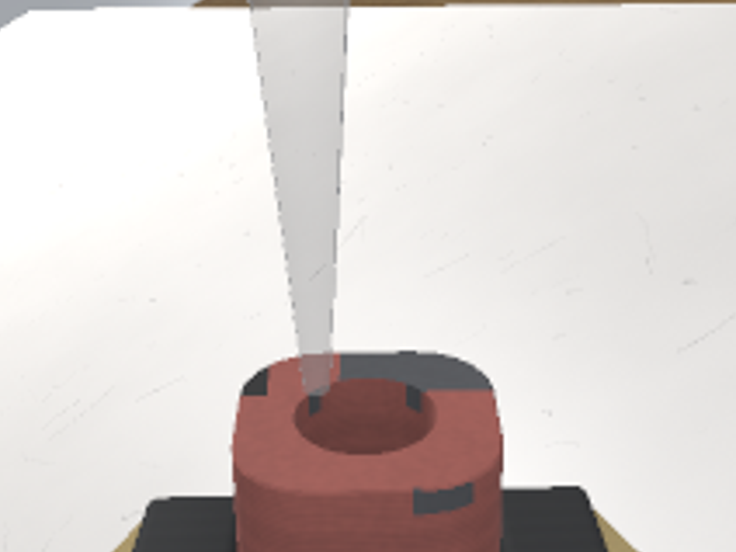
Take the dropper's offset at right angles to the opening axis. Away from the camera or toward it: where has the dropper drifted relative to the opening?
Toward it
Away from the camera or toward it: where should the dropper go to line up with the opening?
Away from it
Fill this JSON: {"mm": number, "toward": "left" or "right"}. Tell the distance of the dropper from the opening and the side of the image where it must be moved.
{"mm": 3.2, "toward": "right"}
